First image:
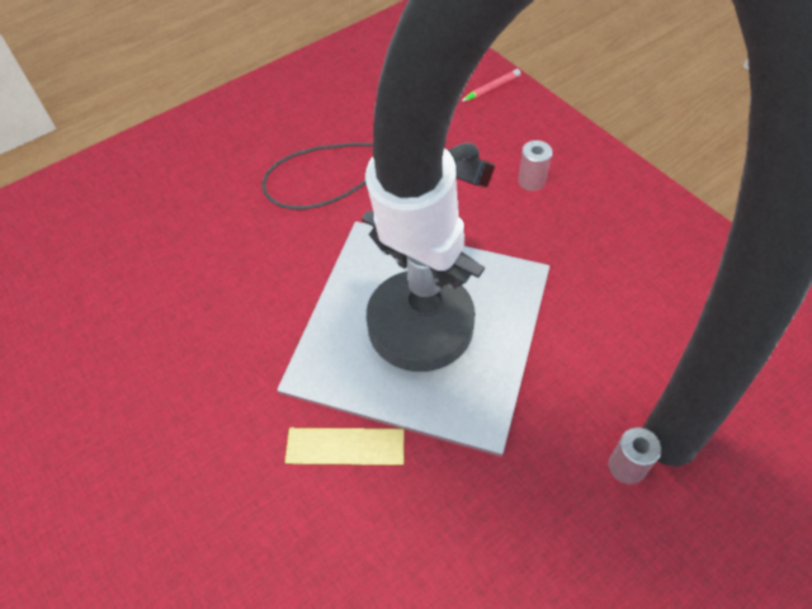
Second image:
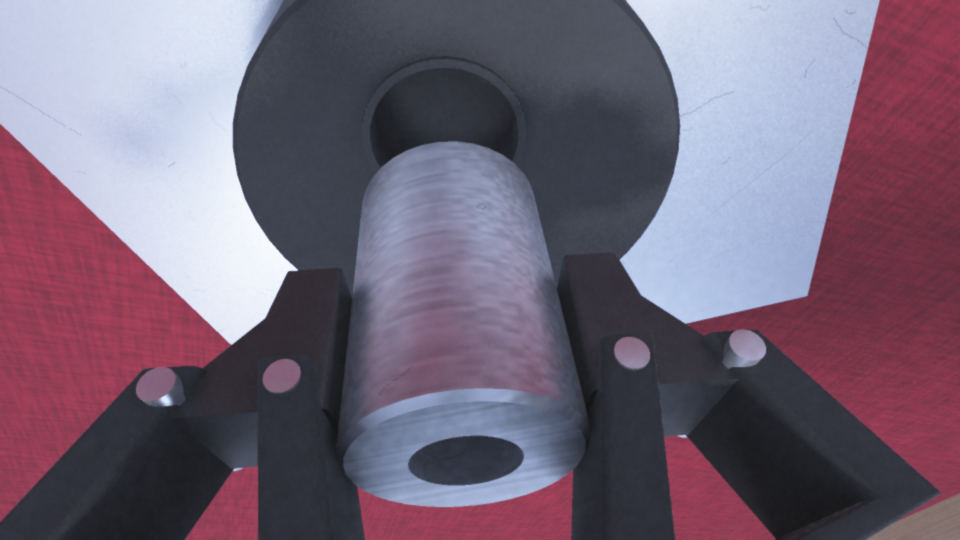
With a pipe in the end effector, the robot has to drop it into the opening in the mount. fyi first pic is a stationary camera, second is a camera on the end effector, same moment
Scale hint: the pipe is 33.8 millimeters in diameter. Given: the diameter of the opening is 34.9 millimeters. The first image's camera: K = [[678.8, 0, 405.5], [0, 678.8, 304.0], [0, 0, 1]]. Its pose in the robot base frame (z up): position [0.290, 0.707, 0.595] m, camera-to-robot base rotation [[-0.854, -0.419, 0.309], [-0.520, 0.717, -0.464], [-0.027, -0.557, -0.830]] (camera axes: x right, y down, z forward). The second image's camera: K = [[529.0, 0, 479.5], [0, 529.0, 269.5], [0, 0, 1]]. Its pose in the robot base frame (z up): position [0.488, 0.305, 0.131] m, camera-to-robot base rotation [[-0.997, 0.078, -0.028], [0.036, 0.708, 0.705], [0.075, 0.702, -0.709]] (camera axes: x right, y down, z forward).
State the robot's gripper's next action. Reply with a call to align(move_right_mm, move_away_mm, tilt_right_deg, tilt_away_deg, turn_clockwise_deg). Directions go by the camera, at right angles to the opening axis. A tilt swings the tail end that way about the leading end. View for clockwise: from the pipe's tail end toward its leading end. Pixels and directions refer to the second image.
align(-0.1, 0.4, -1, -2, 0)
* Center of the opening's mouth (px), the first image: [425, 299]
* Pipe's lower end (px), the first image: [425, 282]
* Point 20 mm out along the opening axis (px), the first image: [425, 287]
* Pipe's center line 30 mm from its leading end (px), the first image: [424, 265]
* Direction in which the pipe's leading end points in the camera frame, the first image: [0.04, 0.53, 0.85]
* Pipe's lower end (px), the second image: [449, 215]
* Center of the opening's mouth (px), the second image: [445, 140]
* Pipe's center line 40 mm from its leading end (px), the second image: [462, 396]
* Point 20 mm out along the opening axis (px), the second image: [447, 190]
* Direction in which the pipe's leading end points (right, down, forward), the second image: [-0.08, -0.73, 0.68]
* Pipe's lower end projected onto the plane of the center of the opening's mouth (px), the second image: [445, 138]
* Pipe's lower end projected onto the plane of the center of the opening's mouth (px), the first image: [425, 298]
